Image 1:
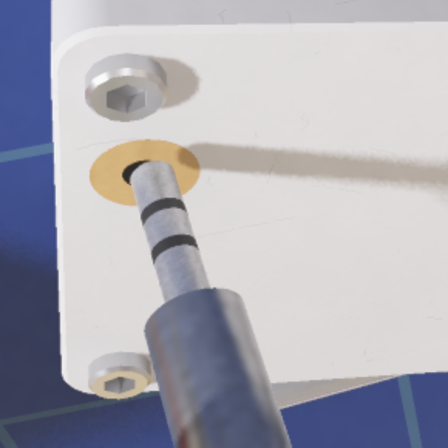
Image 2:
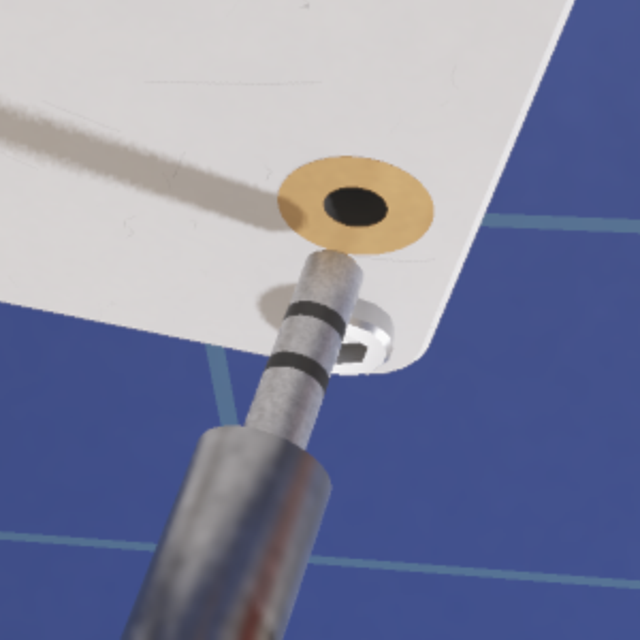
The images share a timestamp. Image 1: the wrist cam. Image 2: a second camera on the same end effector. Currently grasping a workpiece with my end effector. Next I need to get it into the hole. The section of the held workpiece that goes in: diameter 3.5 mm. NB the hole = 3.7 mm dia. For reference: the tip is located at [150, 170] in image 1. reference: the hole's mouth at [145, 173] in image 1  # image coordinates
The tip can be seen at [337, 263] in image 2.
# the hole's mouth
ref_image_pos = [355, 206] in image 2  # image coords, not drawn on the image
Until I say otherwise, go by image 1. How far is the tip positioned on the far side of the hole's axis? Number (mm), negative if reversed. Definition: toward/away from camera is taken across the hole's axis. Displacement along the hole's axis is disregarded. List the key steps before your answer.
Image 1: tip at [150, 170], hole at [145, 173]
Image 2: tip at [337, 263], hole at [355, 206]
Let g be the gap along the axis, d the offset away from image 1's camera, and s the offset to the right in image 1
s ≈ 0.5 mm
In image 1 it looks -0.2 mm out along the axis: 0.8 g + 0.6 d = -0.2
In image 2 it looks 3.3 mm out along the axis: 0.79 g - 0.62 d - 0.05 s = 3.3
Solving: g = 1.9 mm, d = -2.9 mm
=> -2.9
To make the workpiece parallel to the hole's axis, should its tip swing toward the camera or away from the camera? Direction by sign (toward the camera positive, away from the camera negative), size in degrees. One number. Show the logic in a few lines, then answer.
If it were straight, the workpiece would be seen about 53° from end-on
It's seen about 53° from end-on
Its tail end leans 53 - 53 = 0°
=> 0
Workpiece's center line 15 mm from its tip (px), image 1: [198, 330]
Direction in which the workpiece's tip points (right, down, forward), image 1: [-0.33, -0.67, 0.66]
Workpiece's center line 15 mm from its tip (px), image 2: [257, 484]
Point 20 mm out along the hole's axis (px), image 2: [321, 523]
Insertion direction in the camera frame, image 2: [0.15, -0.71, 0.69]
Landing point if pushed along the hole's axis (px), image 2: [340, 236]
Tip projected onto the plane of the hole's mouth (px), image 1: [149, 150]
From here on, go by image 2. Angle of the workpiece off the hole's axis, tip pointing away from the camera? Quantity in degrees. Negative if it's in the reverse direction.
0
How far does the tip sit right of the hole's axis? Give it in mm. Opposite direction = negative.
-0.7
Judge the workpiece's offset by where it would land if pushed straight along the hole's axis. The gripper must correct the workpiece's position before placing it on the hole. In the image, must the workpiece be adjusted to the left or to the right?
To the right
